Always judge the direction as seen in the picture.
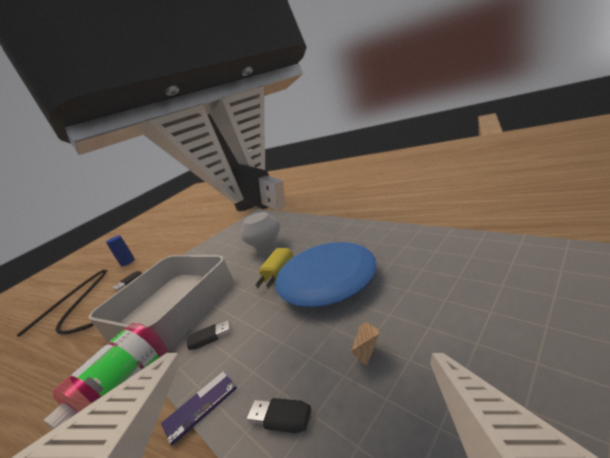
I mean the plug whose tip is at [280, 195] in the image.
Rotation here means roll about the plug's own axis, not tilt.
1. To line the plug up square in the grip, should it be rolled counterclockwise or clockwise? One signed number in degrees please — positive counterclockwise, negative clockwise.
10
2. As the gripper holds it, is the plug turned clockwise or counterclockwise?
clockwise
